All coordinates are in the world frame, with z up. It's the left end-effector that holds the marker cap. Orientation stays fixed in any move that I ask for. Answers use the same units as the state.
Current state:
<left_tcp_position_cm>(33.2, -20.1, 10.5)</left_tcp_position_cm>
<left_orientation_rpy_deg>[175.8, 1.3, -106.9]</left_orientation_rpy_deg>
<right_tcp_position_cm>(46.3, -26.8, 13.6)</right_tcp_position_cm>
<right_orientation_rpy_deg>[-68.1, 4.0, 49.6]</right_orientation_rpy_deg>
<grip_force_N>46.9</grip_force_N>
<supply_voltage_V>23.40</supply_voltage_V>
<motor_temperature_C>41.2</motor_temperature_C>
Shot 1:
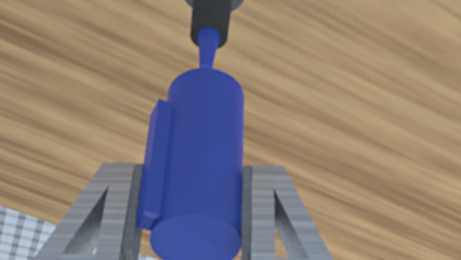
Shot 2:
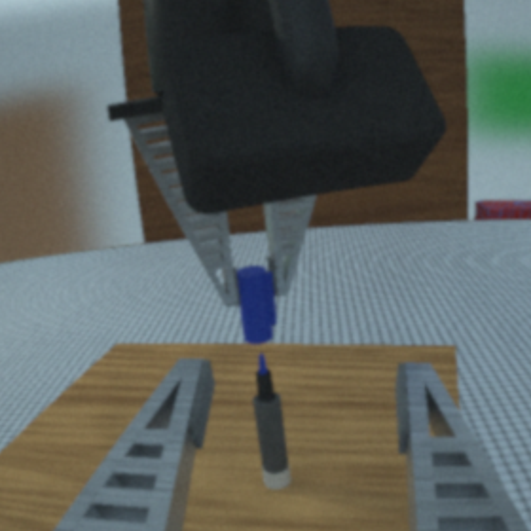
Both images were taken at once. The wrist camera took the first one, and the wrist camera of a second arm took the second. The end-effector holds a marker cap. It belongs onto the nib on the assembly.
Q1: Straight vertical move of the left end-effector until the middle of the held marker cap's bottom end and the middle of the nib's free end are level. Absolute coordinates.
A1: (33.2, -20.1, 9.5)
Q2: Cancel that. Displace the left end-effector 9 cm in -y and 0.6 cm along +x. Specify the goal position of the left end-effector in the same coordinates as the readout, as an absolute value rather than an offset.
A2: (33.8, -29.1, 10.5)
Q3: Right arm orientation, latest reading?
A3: [-68.1, 4.0, 49.6]
